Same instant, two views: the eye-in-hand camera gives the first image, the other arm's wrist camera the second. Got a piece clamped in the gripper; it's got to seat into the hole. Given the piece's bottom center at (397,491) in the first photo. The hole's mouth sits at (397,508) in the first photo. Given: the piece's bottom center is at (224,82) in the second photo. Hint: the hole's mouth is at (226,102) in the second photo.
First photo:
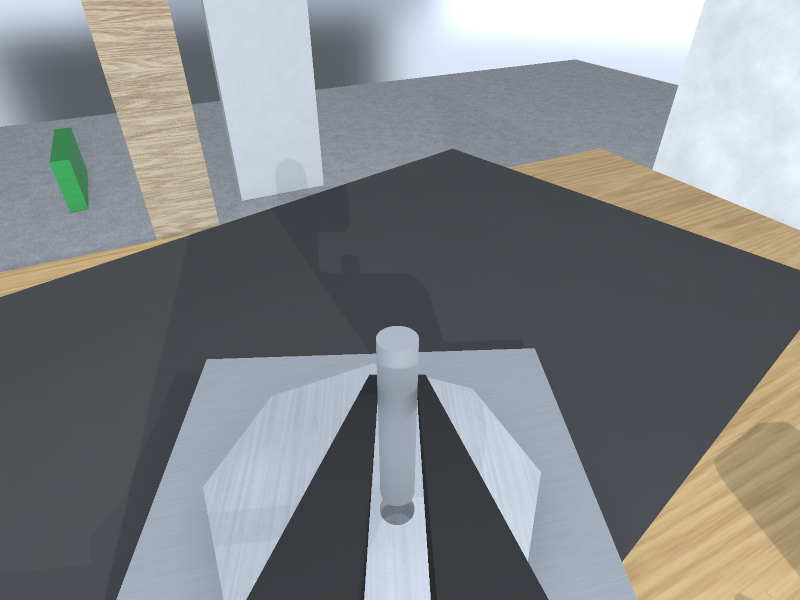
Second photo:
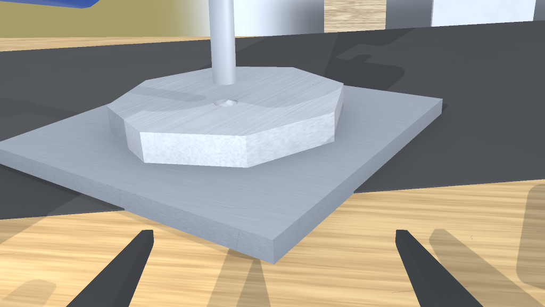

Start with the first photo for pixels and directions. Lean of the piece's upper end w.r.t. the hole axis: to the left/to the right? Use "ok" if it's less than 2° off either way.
ok
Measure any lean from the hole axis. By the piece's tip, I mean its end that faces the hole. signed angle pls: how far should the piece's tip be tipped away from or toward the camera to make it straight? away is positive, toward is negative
+3°
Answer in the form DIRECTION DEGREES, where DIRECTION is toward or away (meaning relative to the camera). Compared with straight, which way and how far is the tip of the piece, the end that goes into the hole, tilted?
toward 3
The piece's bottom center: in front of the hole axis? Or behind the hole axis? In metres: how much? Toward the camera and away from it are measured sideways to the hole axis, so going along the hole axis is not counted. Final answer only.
0.0000 m
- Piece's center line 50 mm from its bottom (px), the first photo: (397,379)
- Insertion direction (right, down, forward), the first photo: [0.00, 0.81, 0.59]
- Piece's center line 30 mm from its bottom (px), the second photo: (221,19)
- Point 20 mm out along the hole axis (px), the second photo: (222,63)
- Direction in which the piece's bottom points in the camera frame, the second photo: [0.01, 0.93, 0.36]
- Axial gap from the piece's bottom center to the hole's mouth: 0.0106 m
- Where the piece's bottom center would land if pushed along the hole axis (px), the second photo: (226,102)
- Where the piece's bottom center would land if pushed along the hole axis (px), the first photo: (397,508)
